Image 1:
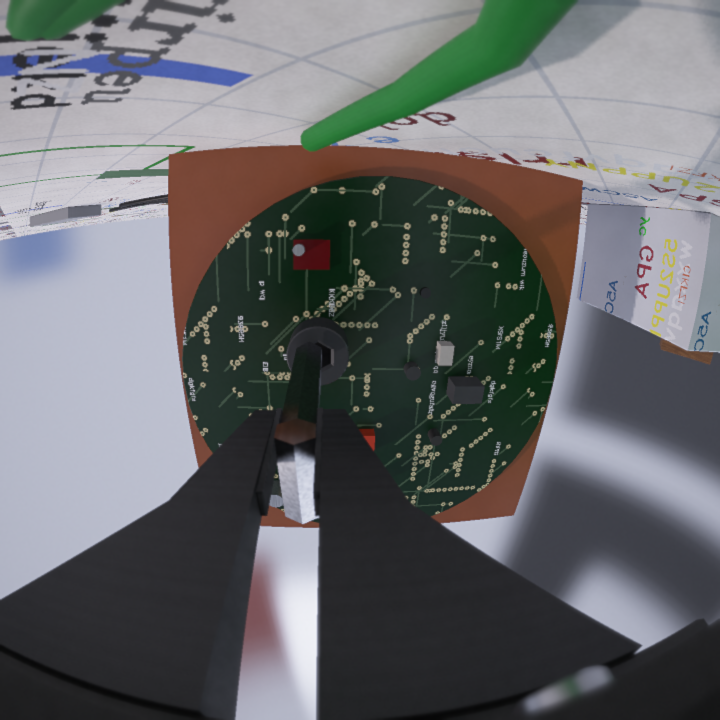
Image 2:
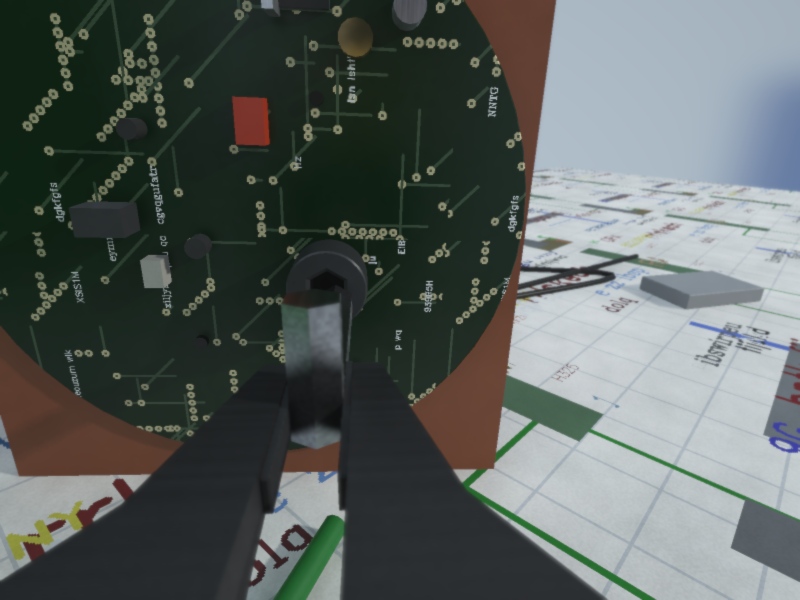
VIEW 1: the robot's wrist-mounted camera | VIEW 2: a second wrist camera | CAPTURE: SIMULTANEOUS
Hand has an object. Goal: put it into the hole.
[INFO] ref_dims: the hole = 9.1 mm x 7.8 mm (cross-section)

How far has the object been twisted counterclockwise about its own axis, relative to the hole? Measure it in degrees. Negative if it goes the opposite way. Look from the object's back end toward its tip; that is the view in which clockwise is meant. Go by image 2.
1.6
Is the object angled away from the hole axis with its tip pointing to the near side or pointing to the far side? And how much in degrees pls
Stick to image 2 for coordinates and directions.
Far side, 2.5°
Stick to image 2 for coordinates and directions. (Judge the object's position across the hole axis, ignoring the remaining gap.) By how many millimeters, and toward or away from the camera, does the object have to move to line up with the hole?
1.4 mm toward the camera.
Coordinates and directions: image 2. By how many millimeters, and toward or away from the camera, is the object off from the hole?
1.4 mm away from the camera.
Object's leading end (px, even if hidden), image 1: (309, 353)
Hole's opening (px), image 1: (317, 357)
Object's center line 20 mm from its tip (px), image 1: (305, 385)
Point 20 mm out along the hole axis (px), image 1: (314, 385)
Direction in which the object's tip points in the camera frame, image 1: [-0.07, -0.40, 0.91]
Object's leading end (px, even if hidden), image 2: (336, 301)
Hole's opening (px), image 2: (326, 290)
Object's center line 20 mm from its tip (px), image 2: (330, 335)
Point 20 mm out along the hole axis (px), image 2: (319, 325)
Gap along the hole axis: 2.2 mm
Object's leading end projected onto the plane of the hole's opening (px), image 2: (336, 298)
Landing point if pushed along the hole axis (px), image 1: (309, 351)
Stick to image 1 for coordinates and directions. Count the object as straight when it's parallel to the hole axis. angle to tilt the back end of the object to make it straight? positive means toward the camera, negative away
+2.5°
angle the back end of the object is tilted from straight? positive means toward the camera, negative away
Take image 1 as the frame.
-2.5°
